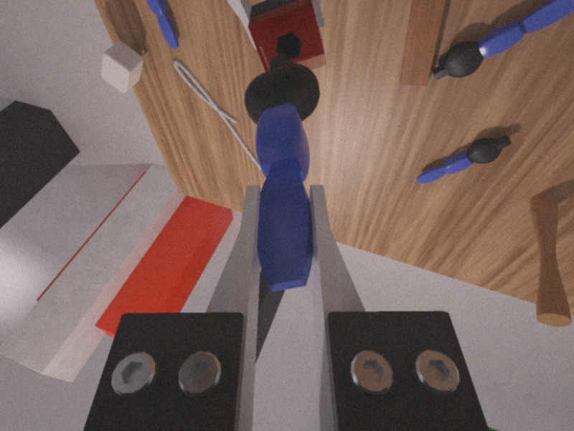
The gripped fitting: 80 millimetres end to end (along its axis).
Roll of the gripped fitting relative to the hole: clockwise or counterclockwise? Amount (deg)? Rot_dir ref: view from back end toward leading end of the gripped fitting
0 degrees
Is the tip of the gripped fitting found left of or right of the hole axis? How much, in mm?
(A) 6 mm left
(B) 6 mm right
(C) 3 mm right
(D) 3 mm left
D
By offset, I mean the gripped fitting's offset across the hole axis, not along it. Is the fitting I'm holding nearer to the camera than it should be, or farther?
It's nearer than it should be.
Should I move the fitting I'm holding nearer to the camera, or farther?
I should move it farther.
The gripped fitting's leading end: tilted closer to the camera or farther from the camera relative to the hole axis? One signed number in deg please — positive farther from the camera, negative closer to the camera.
-1
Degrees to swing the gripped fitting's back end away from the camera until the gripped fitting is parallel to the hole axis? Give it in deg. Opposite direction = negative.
-1
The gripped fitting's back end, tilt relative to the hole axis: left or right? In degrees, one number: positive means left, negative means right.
-1
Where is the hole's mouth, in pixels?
[289, 46]
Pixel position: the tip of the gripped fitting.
[281, 65]
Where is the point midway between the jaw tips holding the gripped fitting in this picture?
[285, 195]
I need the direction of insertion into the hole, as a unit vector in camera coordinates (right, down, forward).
[-0.01, -0.76, 0.65]
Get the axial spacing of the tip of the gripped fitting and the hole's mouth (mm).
20
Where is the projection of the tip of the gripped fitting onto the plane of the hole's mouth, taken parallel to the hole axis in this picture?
[281, 41]
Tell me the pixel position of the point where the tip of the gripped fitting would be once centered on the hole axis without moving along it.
[289, 71]
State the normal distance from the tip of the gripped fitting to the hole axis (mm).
3
